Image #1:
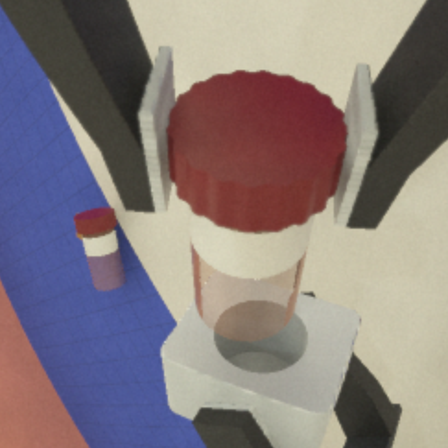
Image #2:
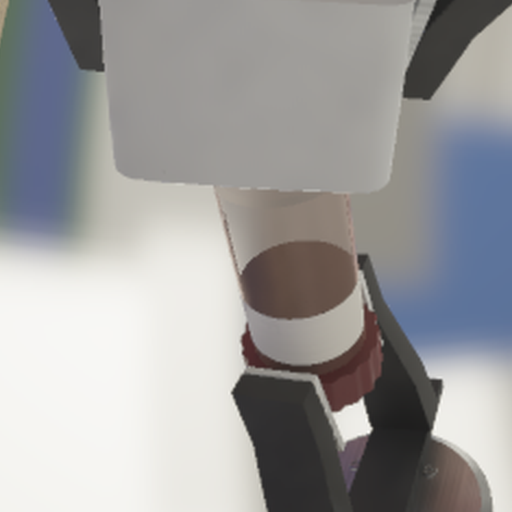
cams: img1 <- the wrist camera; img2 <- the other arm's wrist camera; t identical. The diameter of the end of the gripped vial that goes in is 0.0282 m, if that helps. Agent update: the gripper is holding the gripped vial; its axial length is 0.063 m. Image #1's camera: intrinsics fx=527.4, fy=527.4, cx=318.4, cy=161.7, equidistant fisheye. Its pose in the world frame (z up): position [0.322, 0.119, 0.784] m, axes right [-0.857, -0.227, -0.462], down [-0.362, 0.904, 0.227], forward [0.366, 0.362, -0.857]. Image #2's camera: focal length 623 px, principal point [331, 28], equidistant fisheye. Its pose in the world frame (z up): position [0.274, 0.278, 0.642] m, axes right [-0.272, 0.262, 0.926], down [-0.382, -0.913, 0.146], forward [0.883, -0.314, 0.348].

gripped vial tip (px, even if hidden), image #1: [245, 298]
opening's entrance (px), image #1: [260, 334]
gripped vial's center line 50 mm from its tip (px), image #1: [254, 171]
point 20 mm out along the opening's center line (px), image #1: [265, 290]
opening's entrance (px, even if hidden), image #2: [263, 101]
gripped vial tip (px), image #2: [277, 165]
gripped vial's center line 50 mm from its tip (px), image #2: [308, 331]
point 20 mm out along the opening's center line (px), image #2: [261, 187]
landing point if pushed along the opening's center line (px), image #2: [281, 91]
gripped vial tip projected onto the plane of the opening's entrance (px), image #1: [243, 337]
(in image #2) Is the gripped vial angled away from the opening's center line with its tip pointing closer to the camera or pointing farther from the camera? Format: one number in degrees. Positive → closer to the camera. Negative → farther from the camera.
-4
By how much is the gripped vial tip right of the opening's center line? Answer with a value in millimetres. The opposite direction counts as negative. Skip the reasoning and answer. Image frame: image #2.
3.3
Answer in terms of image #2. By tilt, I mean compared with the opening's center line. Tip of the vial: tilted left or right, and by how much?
Left by 10°
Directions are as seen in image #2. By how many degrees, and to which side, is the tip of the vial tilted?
10° to the left
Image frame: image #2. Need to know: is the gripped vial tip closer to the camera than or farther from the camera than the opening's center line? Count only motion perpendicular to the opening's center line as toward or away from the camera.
farther
